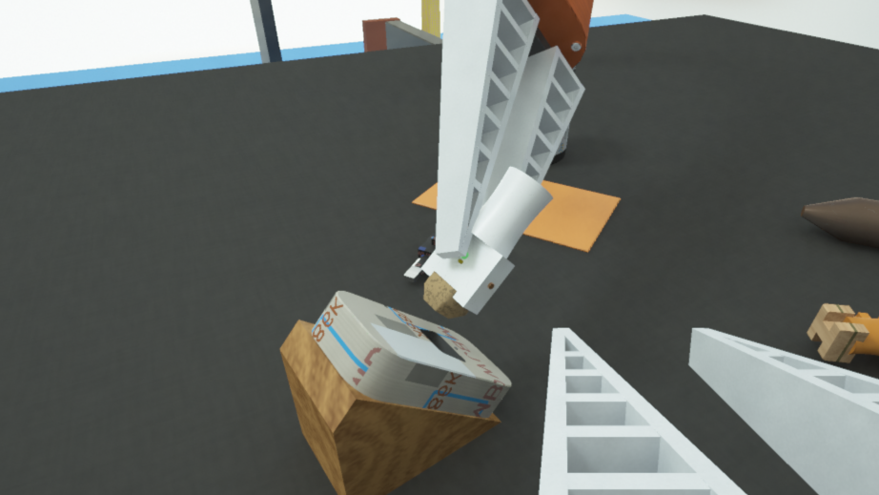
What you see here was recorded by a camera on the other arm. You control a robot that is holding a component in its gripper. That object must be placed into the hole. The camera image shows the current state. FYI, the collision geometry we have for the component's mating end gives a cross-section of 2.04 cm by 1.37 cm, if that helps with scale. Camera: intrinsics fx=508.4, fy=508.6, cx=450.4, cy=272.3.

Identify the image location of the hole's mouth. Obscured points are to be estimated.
(440, 343)
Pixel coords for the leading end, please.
(435, 307)
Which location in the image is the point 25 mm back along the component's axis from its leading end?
(472, 259)
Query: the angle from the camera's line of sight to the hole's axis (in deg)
77 degrees
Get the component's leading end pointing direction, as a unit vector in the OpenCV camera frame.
[-0.61, 0.79, 0.07]
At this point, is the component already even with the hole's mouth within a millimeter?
no
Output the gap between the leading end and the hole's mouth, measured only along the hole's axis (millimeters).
9.3 mm
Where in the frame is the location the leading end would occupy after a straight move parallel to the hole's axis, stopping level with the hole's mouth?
(422, 326)
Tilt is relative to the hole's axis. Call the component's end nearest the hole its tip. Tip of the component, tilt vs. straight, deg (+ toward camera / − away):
2°
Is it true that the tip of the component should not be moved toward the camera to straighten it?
Yes
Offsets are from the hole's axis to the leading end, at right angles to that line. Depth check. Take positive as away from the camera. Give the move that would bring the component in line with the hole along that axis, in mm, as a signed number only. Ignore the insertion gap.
-7.3
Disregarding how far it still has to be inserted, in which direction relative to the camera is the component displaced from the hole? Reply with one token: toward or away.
away
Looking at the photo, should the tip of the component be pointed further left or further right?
It should be pointed further right.
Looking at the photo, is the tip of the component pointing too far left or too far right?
It's pointing too far left.
